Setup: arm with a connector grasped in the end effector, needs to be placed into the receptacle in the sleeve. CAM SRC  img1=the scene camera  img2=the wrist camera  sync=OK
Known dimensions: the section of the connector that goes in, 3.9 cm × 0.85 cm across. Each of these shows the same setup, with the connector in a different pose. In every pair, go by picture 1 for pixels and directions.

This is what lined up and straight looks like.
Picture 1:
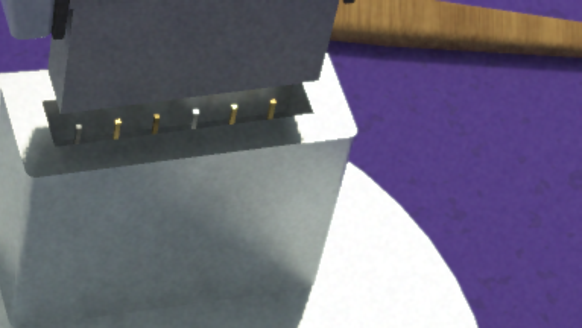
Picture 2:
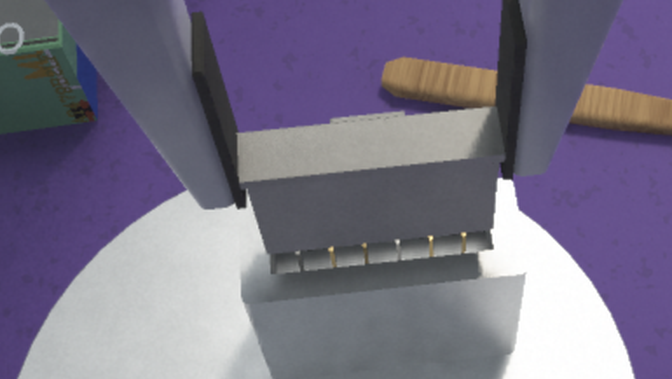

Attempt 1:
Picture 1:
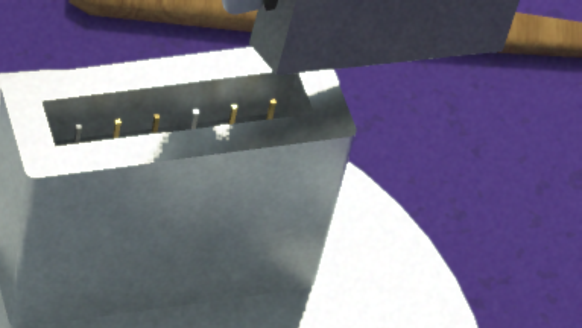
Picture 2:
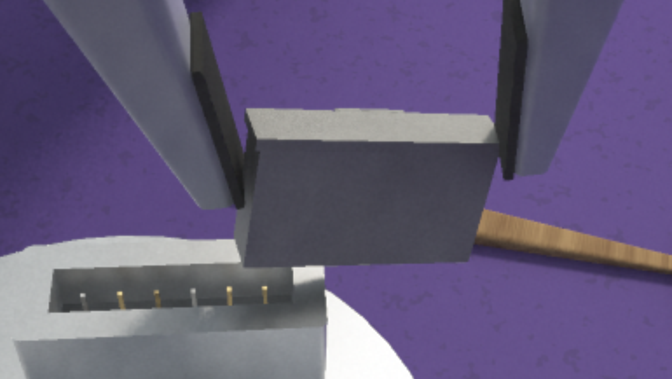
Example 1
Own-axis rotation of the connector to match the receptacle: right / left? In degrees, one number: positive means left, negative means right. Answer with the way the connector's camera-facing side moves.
+9
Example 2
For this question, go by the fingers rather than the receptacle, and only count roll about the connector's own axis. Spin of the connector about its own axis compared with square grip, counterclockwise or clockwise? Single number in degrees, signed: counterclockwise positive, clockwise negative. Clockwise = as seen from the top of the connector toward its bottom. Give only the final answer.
+13
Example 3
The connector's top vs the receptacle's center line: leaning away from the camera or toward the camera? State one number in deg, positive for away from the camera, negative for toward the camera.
+16
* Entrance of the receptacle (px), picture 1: x=177, y=107
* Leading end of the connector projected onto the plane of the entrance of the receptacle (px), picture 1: x=368, y=78

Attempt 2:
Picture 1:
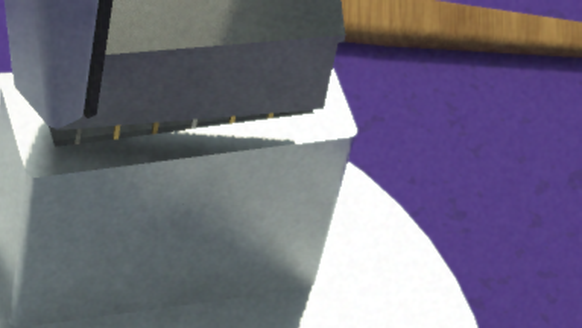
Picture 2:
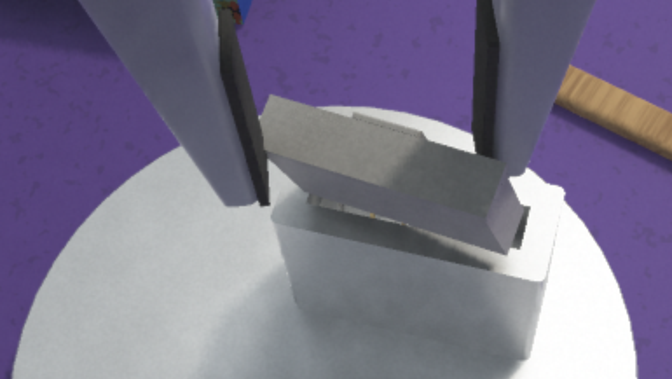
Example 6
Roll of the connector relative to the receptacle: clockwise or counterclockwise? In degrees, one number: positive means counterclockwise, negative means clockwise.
-8
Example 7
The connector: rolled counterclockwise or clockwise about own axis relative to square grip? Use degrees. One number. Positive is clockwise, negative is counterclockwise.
+28
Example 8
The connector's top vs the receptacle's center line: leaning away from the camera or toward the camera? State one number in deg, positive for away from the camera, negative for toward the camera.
-17
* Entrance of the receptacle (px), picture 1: x=177, y=107
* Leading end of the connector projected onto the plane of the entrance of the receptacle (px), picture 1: x=181, y=122

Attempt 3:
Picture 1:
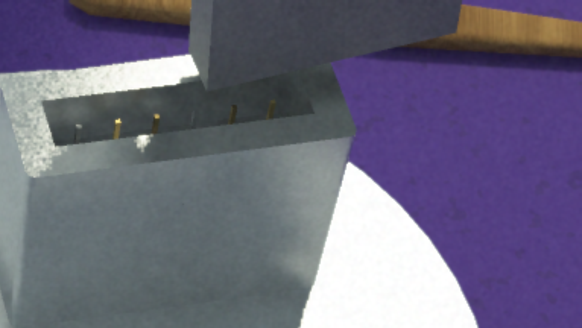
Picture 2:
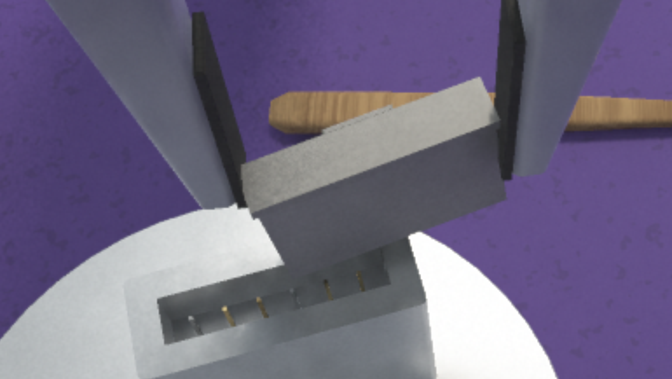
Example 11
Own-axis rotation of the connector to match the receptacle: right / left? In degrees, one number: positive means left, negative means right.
+4
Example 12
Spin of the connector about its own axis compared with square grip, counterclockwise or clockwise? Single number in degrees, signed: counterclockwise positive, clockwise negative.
+13
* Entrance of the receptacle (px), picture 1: x=177, y=107
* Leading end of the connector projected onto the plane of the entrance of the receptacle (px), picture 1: x=317, y=63

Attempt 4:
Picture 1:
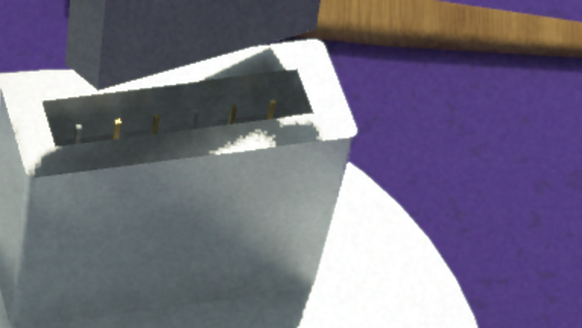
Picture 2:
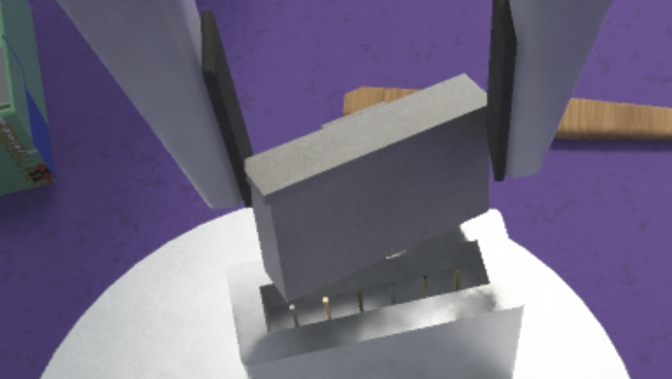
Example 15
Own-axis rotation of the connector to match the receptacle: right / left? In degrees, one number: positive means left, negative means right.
+19
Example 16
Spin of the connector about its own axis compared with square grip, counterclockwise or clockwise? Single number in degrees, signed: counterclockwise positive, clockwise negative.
+25
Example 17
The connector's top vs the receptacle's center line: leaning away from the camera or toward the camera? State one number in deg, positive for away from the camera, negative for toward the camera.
+17
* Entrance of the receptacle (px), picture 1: x=177, y=107
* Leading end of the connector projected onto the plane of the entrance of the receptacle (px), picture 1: x=184, y=88

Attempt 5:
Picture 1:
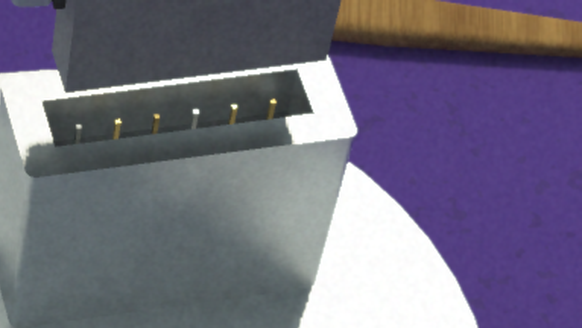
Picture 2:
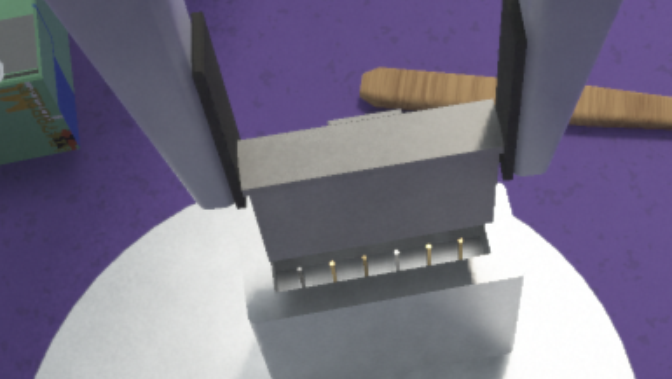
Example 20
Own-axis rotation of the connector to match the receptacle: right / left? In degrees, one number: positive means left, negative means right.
0
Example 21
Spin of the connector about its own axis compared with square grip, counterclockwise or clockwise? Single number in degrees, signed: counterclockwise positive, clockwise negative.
+4
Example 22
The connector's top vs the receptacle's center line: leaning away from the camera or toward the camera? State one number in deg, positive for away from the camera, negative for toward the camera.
+1
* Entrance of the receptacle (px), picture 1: x=177, y=107
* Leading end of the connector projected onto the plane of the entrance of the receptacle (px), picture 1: x=179, y=107
